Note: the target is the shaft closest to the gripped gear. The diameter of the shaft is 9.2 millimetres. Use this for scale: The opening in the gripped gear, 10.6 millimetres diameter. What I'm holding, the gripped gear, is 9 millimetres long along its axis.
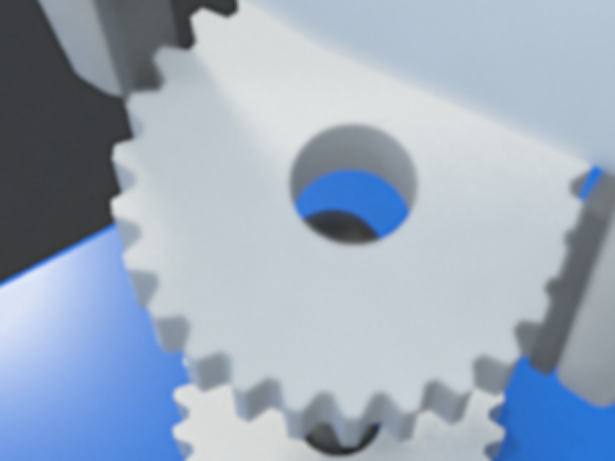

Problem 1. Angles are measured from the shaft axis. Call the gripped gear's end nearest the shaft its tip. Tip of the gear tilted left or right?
Left
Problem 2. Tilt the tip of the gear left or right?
Right
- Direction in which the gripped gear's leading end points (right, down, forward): [-0.04, 0.17, 0.99]
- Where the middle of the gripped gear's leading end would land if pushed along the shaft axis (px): [350, 230]
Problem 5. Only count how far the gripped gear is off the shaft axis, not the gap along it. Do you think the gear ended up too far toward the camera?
No
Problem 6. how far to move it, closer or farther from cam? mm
closer, 2 mm
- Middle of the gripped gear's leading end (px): [350, 227]
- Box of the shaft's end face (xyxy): [299, 220, 365, 283]
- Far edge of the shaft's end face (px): [331, 219]
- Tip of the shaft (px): [332, 251]
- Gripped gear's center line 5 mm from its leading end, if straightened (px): [350, 204]
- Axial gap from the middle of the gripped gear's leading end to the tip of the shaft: 1 mm
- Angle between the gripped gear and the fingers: 2°
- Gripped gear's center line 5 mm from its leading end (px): [352, 204]
